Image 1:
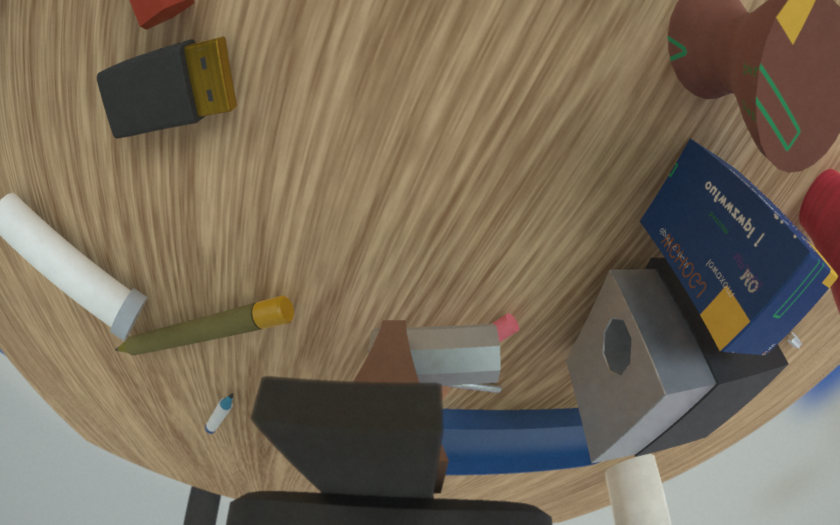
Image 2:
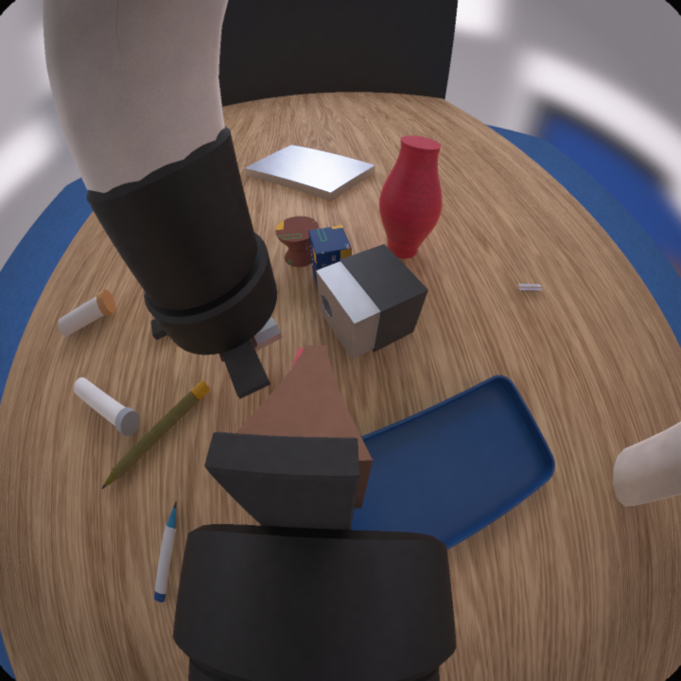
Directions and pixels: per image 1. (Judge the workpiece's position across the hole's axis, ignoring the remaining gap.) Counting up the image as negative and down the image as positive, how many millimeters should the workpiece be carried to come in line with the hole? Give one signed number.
+0.6 mm
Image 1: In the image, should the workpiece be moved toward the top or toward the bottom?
Bottom
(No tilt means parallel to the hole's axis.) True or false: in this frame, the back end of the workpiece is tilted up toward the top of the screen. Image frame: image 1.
False
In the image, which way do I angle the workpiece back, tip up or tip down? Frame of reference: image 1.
Tip down
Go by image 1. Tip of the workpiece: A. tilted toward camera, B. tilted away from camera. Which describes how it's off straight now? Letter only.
A
